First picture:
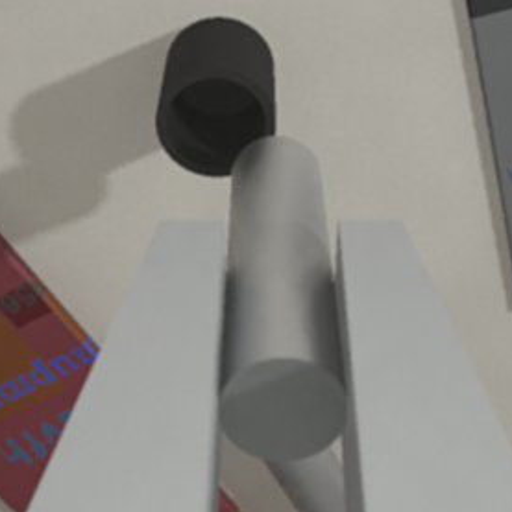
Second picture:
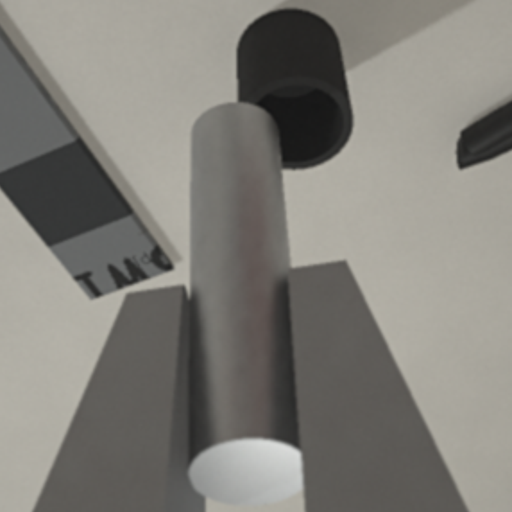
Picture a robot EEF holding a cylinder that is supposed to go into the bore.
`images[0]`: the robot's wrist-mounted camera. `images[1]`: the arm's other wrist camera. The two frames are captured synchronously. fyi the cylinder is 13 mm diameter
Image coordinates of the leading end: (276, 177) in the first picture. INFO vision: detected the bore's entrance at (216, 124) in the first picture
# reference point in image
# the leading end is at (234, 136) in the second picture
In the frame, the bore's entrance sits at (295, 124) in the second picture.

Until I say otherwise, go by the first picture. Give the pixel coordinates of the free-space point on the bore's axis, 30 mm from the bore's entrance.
(208, 232)
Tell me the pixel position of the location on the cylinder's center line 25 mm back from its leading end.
(278, 263)
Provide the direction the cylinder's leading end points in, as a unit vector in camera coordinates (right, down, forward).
[-0.01, -0.50, 0.87]
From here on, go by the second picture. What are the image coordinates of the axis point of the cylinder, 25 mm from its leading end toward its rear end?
(240, 264)
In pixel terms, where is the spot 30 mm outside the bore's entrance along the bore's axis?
(310, 260)
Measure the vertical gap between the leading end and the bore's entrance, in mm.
7
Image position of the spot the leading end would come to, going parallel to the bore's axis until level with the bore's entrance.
(233, 108)
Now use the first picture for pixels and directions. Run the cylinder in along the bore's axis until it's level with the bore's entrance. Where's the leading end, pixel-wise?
(275, 154)
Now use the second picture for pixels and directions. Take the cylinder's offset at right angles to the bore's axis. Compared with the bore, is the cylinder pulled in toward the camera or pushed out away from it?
Pulled in
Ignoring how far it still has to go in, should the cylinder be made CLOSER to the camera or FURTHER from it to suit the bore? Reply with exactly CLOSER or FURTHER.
FURTHER
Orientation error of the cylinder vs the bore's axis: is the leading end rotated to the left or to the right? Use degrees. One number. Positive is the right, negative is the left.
-1
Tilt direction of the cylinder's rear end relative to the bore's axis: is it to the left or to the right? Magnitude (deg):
1° right
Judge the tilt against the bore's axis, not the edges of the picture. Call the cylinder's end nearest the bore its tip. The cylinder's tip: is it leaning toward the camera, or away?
toward
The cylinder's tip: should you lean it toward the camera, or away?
away
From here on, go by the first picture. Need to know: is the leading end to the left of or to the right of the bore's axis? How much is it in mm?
9 mm right
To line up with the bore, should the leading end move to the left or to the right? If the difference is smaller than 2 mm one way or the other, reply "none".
left
